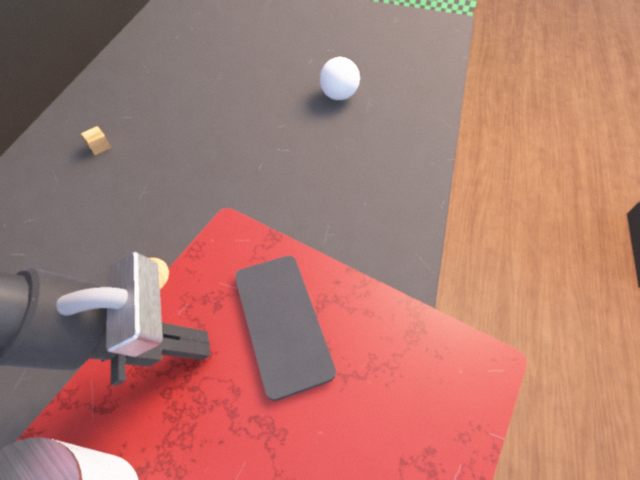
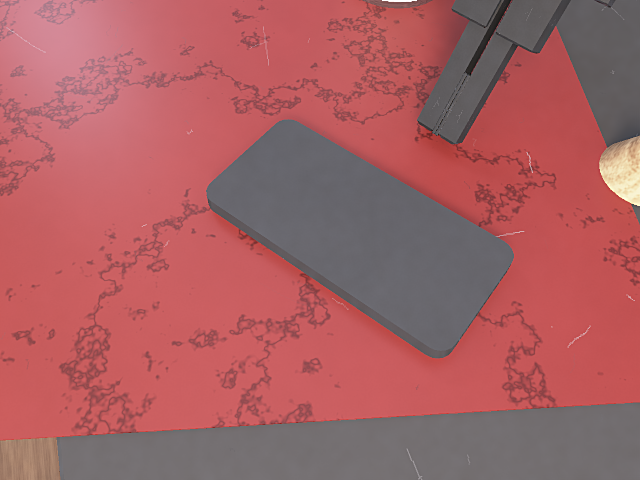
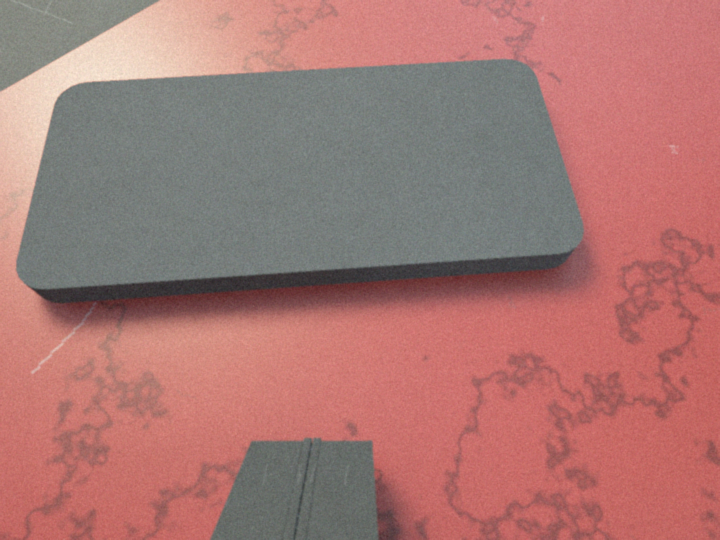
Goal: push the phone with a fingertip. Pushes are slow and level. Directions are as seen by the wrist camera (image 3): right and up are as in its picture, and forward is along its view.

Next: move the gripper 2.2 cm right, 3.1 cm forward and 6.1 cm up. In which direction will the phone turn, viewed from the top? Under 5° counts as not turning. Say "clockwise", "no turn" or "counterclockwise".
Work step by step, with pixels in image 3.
The push goes from (313, 460) to (401, 200).
In image 3, it goes mostly up.
The center of mass is at (303, 169).
The push's line passes right of the center of mass.
Pushing up, right of the center of mass, turns it counterclockwise.
Answer: counterclockwise

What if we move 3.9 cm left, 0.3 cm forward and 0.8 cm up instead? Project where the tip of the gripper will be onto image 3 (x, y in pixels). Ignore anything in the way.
(141, 418)
